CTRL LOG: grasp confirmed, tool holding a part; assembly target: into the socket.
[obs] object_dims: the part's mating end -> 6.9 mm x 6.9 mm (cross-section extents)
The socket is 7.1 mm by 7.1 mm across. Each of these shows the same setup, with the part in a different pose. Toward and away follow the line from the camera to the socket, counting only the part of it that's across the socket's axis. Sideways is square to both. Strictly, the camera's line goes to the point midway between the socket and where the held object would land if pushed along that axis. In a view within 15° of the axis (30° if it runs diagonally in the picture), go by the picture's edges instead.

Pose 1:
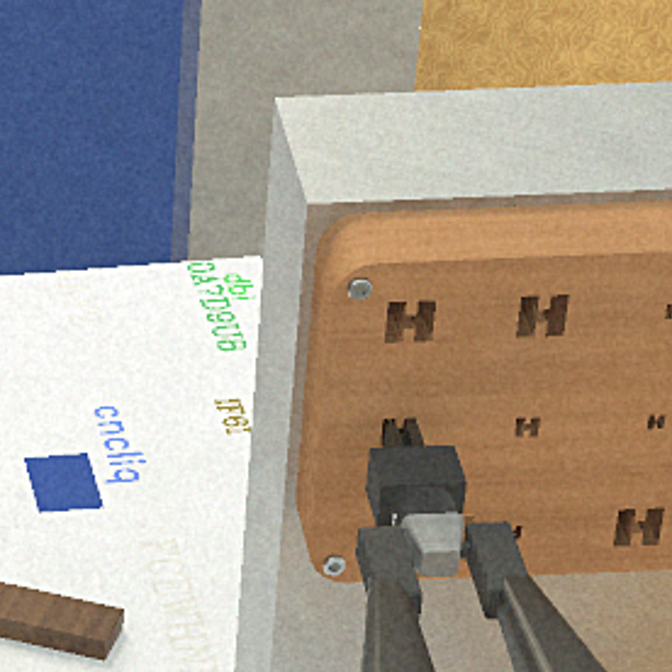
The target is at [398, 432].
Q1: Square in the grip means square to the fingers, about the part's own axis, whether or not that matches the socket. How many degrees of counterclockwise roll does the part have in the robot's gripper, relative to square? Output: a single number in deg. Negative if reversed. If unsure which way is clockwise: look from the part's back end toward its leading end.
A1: 0
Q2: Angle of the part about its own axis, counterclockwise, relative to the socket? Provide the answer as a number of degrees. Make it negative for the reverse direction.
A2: 0
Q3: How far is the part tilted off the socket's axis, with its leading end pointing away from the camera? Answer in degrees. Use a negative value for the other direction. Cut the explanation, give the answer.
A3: 0
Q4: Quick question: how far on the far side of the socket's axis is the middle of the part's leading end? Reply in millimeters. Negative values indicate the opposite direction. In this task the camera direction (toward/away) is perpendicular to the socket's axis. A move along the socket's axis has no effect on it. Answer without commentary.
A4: 0.0
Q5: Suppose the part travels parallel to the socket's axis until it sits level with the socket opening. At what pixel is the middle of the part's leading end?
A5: [398, 432]

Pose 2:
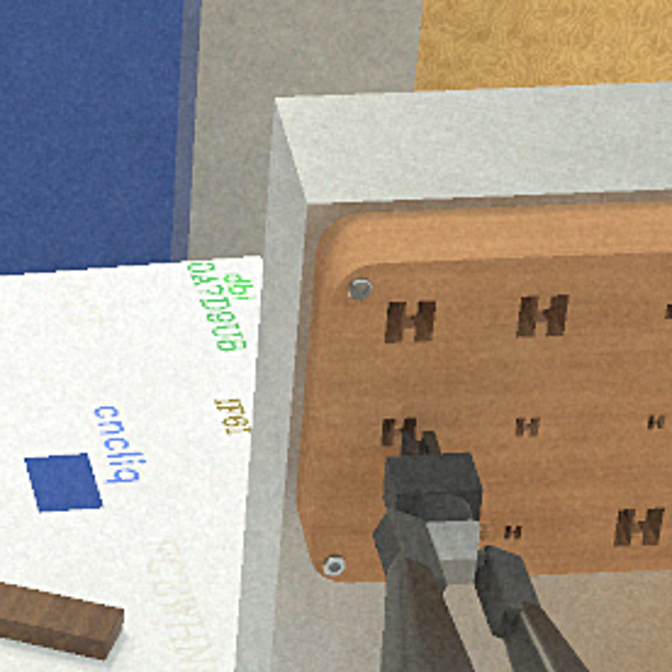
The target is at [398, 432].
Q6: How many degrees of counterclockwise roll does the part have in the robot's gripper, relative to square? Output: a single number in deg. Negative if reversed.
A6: 27
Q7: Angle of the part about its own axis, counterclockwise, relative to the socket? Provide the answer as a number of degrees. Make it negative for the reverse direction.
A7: 1
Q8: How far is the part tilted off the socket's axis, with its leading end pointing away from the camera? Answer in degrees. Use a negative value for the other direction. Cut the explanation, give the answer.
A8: 0
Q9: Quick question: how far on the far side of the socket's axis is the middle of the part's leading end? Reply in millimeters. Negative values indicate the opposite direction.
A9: 3.3
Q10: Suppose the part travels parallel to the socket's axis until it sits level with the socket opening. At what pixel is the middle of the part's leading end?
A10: [415, 440]

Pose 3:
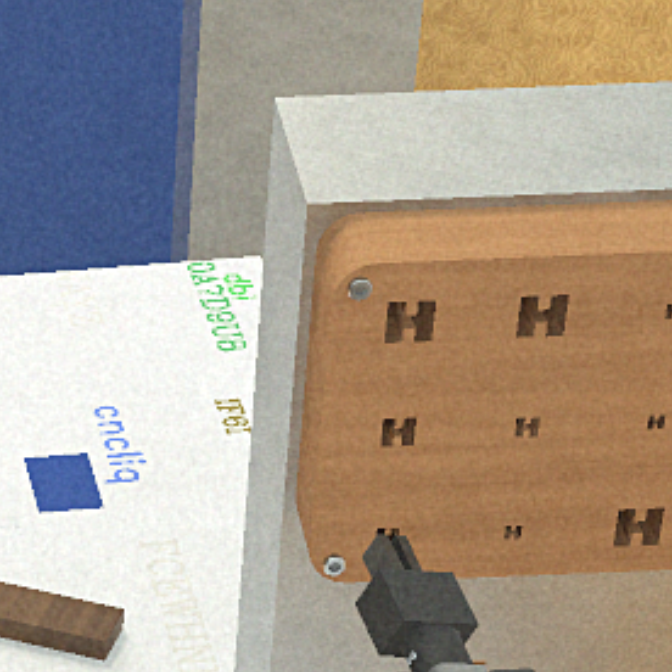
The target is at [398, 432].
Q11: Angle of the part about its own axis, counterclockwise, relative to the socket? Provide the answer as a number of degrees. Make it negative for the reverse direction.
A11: -20
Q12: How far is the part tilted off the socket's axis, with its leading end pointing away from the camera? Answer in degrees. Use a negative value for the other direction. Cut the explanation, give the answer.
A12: -17
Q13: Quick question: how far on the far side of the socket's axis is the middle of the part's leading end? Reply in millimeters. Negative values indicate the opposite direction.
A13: -7.2
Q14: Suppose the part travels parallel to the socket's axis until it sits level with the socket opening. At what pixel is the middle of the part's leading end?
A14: [346, 419]

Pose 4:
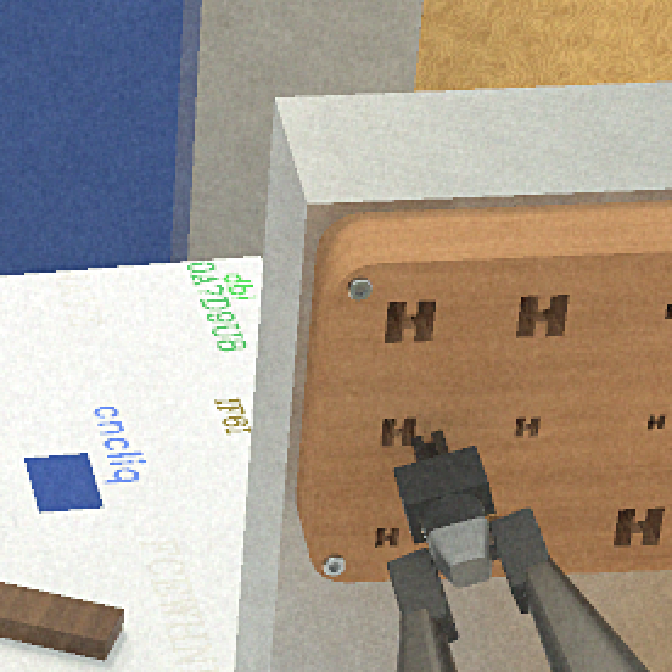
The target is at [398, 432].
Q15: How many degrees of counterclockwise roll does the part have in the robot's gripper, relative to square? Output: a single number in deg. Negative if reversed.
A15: -8
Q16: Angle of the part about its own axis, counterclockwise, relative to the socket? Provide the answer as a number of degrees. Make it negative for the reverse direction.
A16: 17
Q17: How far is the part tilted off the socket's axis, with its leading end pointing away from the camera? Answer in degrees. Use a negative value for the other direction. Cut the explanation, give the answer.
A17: 0
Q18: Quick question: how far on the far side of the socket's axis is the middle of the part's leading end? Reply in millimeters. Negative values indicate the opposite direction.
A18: 5.6
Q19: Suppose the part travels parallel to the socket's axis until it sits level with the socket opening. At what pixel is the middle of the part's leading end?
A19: [428, 444]

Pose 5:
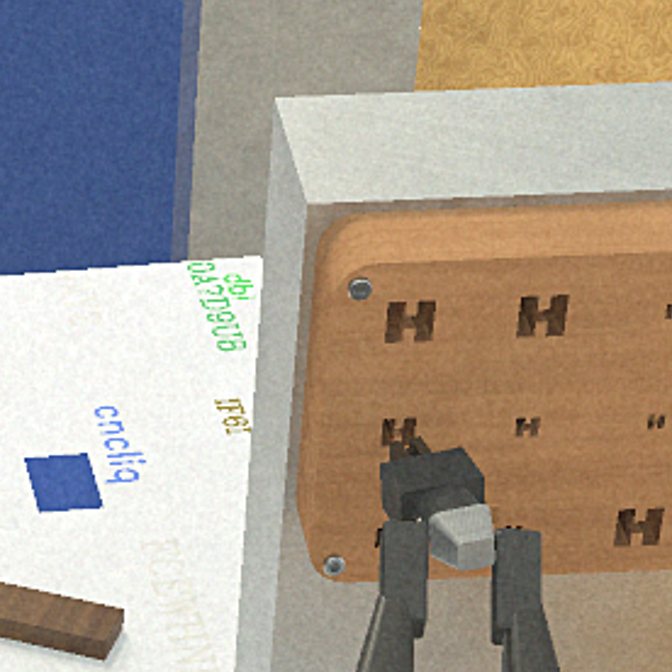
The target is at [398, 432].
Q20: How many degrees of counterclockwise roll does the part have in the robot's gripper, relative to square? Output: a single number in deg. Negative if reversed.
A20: 10
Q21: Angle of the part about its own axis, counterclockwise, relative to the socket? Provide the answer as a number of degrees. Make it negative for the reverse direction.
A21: 6
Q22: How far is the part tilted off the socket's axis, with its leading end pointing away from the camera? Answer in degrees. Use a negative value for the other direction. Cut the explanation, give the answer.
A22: 5
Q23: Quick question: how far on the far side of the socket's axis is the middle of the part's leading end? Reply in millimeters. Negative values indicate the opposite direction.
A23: 0.0
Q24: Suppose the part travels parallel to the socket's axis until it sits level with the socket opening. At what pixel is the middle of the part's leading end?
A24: [398, 432]

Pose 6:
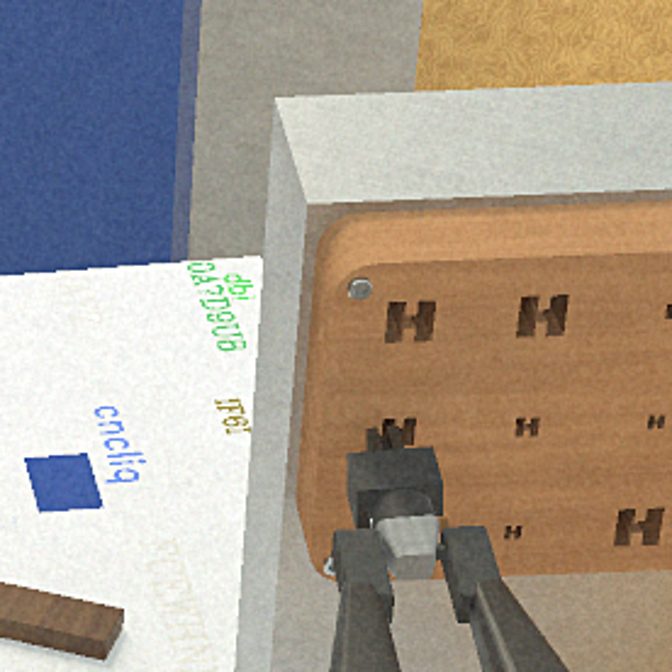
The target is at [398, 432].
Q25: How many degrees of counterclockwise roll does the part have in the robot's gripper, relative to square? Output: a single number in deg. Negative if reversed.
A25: 4
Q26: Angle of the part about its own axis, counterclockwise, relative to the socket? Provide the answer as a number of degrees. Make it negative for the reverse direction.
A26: 4
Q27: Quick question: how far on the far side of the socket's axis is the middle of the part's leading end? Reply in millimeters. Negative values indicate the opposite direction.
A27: -1.9
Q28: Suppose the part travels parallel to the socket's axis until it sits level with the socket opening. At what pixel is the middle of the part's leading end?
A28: [379, 430]

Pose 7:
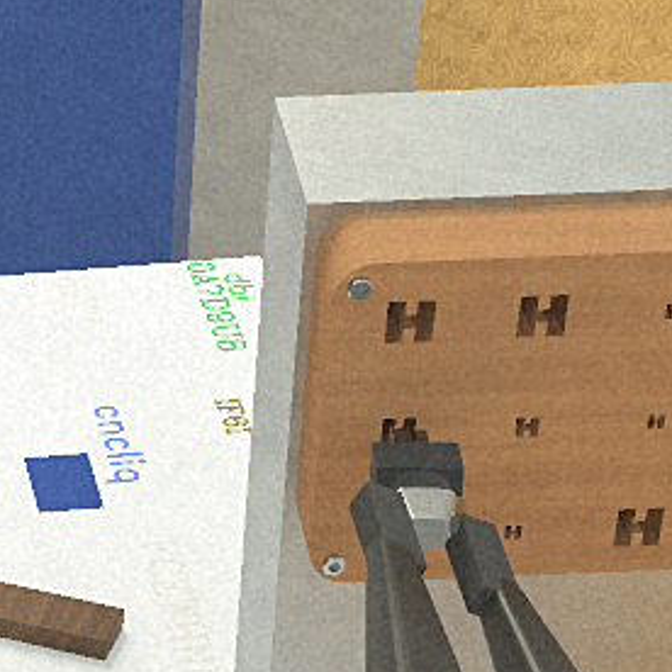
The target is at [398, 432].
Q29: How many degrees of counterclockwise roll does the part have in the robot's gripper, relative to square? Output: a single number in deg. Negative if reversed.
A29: 25
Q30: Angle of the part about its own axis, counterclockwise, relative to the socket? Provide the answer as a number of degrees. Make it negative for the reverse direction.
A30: 0
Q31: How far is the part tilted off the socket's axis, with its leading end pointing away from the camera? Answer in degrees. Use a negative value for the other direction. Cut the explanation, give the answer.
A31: 13
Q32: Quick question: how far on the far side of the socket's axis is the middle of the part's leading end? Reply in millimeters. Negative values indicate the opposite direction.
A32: 1.6
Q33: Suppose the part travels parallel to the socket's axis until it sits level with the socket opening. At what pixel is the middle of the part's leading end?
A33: [406, 436]

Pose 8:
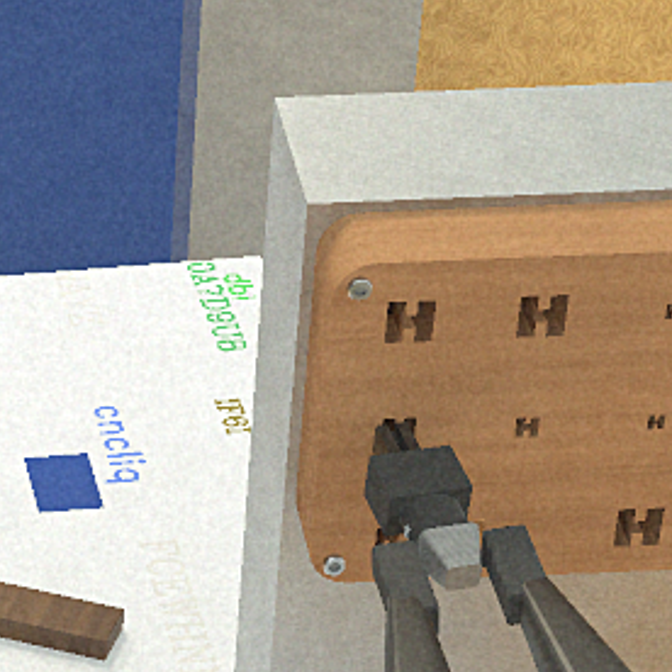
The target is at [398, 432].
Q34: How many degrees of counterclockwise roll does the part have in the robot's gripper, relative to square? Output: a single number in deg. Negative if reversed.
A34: -6
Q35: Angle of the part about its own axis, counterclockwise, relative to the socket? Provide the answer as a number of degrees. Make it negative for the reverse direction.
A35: 0
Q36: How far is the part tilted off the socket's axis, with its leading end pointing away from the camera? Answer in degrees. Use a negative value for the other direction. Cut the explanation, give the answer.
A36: -9
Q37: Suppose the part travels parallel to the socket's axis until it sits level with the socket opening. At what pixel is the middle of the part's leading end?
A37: [388, 432]
